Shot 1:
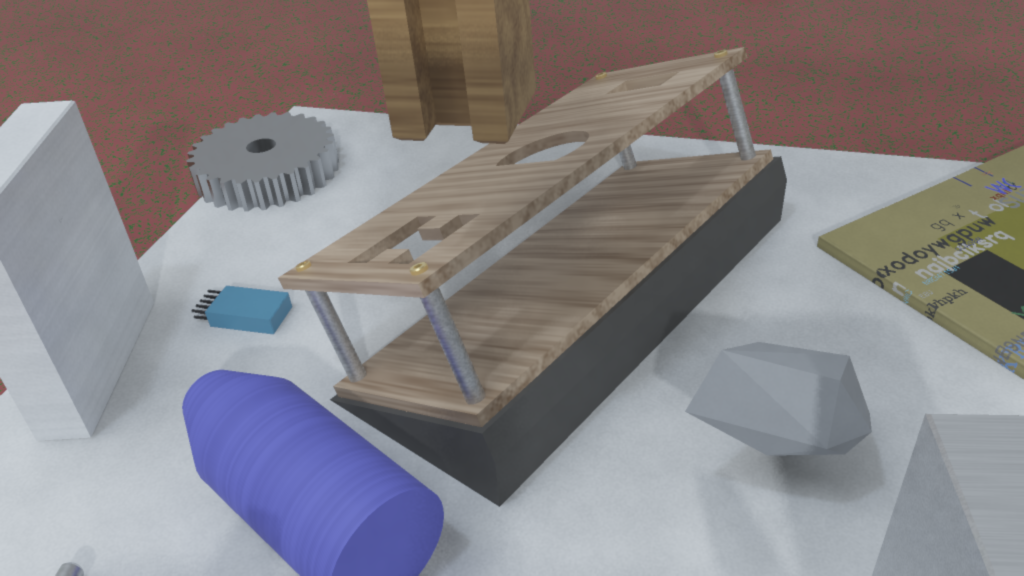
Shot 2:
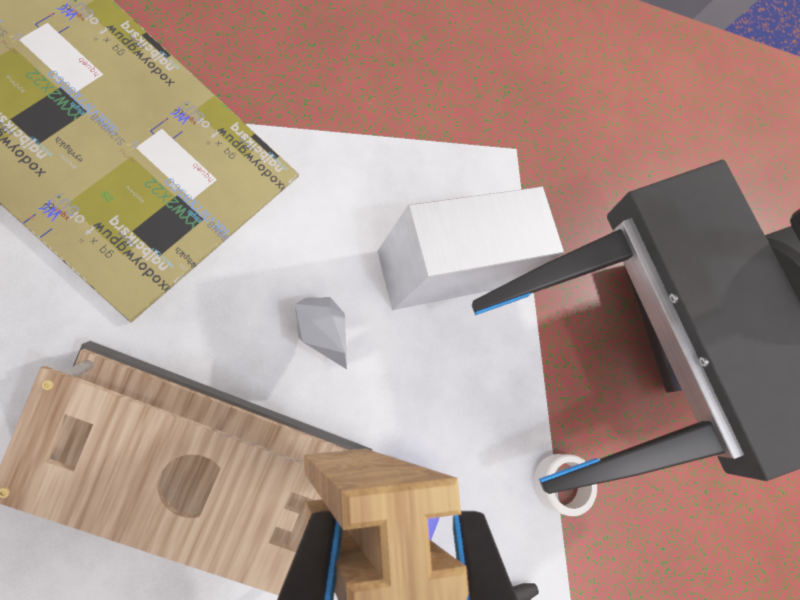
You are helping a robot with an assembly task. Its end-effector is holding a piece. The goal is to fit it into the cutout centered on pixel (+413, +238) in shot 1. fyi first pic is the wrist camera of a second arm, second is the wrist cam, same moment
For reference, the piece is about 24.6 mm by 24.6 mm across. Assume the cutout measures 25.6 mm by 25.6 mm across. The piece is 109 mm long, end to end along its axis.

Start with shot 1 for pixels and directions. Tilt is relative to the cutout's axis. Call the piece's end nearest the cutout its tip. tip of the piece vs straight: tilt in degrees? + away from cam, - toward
+16°
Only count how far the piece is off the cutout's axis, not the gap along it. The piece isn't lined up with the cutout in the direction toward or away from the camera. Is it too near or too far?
Too near
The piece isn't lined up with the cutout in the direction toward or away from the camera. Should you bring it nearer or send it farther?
Farther
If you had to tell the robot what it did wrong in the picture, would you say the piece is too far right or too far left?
I'd say it's too far right.
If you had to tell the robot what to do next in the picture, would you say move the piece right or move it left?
I'd say move it left.
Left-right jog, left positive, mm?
22.2 mm
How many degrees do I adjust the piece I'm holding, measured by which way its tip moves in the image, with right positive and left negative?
12°
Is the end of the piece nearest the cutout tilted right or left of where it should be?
left
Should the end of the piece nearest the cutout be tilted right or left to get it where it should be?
right
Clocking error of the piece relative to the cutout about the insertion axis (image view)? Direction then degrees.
CCW 25 deg
